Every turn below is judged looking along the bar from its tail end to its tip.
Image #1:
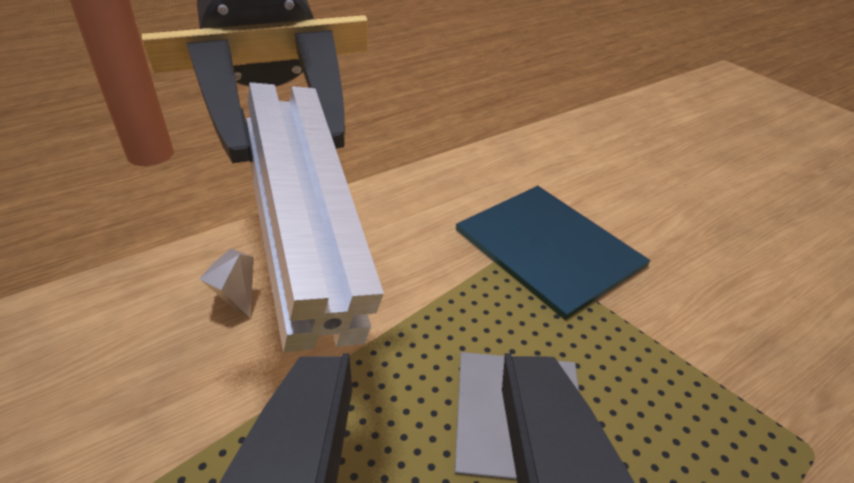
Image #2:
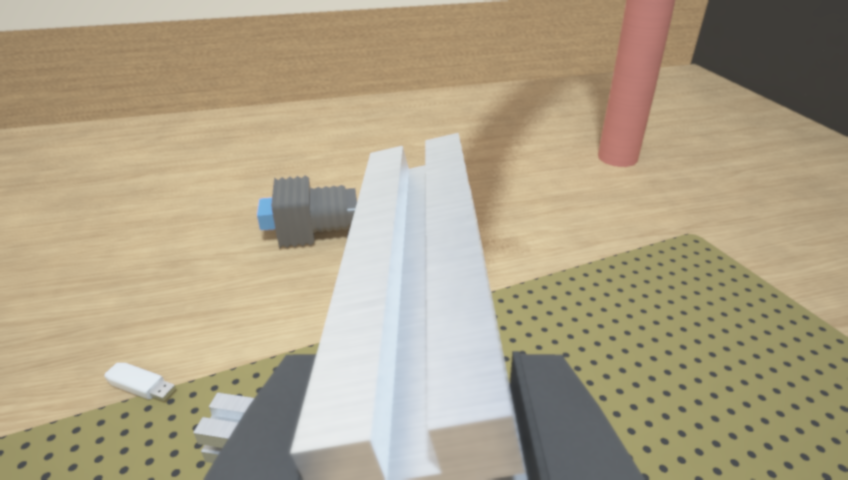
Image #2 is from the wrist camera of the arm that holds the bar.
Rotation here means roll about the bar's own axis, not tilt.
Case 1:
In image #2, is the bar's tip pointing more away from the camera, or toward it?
away

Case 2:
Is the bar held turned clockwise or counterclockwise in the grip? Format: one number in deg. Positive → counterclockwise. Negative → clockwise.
+13

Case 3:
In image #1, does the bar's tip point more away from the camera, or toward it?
toward
